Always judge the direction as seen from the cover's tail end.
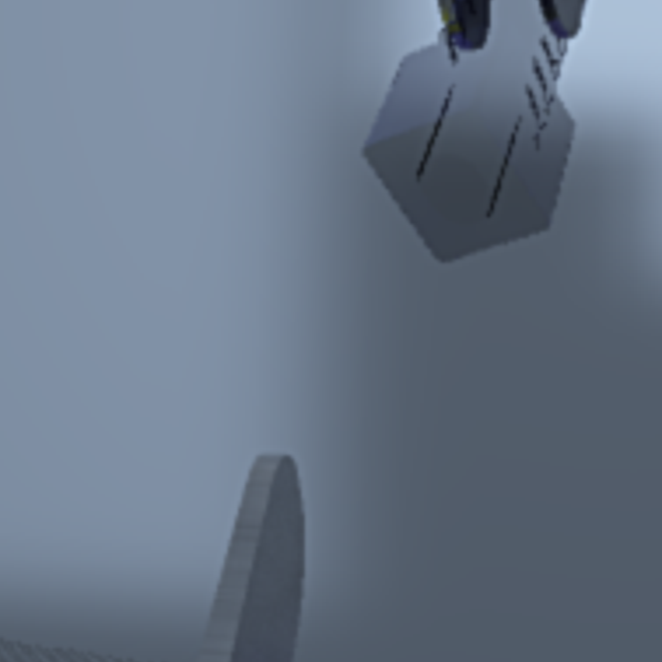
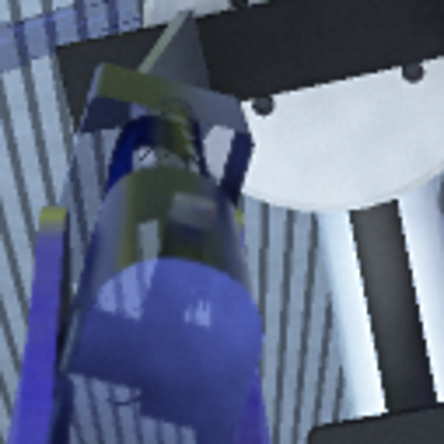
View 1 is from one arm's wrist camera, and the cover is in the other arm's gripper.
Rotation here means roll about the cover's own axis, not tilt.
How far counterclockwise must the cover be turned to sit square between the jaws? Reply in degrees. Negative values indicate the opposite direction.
15
